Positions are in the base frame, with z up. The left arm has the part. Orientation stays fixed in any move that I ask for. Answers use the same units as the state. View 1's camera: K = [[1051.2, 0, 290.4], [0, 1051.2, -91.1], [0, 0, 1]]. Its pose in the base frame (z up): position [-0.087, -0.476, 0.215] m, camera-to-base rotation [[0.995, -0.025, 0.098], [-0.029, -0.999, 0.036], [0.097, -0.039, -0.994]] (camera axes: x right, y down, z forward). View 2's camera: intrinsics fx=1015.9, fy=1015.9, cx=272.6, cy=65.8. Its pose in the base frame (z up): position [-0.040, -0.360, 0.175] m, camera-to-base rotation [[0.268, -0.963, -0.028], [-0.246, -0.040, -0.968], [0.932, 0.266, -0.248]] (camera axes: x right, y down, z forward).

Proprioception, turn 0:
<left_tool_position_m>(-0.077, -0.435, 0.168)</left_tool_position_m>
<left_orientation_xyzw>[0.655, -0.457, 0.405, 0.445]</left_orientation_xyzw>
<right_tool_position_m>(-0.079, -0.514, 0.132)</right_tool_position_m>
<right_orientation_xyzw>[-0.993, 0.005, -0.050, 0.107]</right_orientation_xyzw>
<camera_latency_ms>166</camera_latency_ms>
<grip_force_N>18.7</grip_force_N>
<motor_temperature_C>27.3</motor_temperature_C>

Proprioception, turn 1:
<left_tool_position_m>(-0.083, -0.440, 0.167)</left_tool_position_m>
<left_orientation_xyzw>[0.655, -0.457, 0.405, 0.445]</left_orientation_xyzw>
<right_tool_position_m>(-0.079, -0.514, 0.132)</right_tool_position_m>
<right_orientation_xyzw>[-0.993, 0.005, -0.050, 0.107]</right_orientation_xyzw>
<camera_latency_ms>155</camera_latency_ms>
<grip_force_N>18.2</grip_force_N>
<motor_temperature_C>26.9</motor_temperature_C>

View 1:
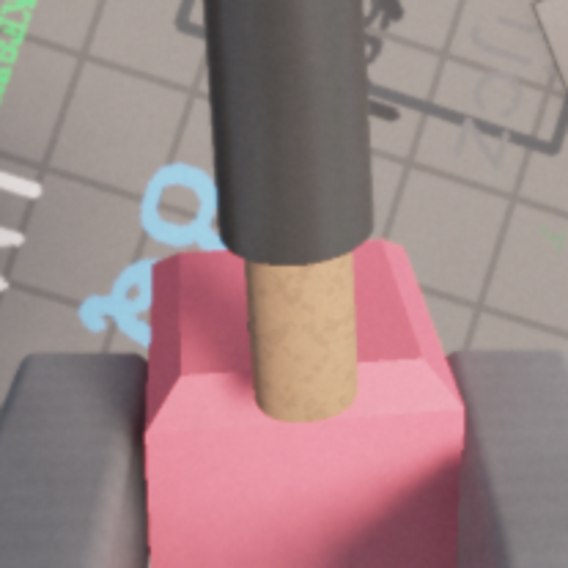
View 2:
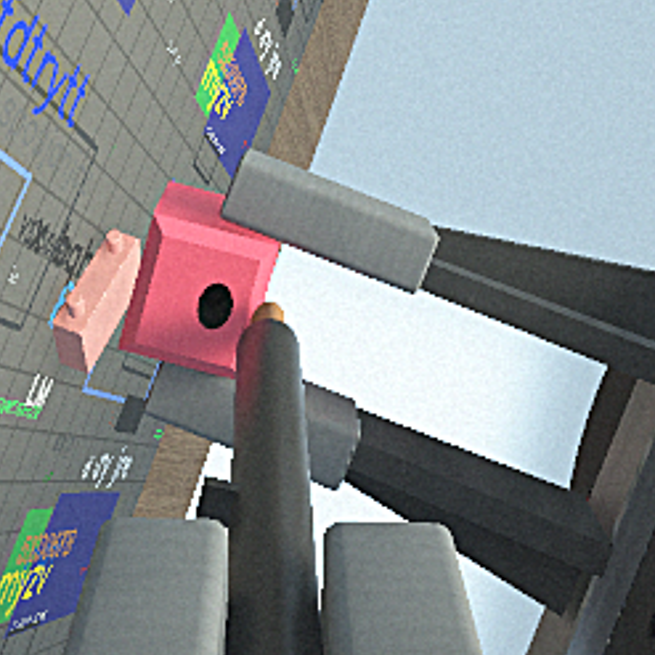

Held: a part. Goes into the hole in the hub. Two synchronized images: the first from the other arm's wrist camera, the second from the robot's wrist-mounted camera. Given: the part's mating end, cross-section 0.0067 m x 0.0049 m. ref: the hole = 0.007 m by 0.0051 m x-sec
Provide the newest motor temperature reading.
26.9 C
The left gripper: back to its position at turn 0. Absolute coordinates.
(-0.077, -0.435, 0.168)
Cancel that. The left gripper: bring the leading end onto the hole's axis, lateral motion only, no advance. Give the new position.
(-0.083, -0.438, 0.159)
